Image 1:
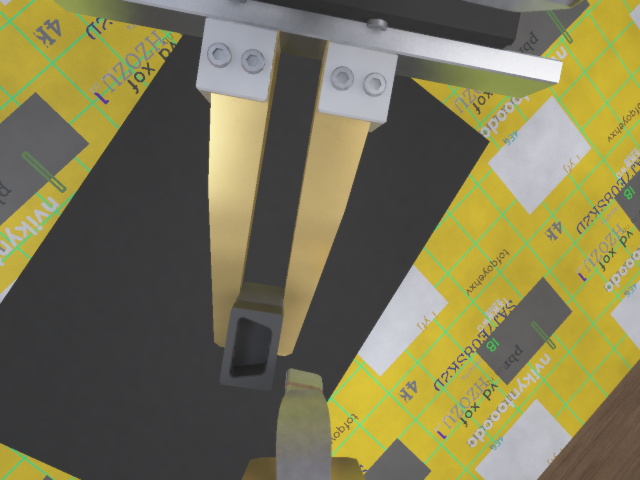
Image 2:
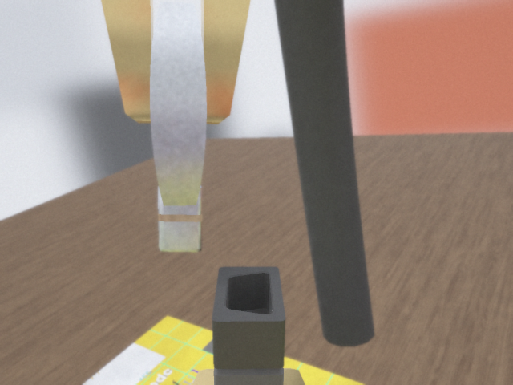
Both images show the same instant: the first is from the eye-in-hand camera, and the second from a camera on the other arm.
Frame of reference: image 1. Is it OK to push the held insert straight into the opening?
Not yet. Tilt the held insert's back end 13° toward the camera, pivoting on its tip. Roll it 9° clockwise, as seen from its back end. Move the held insert 11.9 mm left and 7.7 mm toward the camera. Then guide it straight in.
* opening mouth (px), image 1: [251, 349]
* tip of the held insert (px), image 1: [304, 394]
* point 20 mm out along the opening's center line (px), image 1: [244, 380]
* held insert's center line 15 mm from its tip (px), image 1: [303, 442]
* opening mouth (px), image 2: [248, 290]
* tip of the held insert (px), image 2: [180, 244]
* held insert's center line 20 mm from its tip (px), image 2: [179, 136]
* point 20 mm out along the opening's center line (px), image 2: [248, 182]
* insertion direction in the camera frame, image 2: [-0.01, 0.95, 0.32]
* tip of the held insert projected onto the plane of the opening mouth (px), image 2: [182, 273]
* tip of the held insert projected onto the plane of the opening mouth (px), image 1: [303, 384]
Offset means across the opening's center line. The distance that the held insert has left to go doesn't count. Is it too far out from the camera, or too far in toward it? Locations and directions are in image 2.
Too far out from the camera, 7.4 mm.
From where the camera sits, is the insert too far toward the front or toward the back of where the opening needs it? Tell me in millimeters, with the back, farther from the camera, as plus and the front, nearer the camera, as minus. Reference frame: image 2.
+7.4 mm
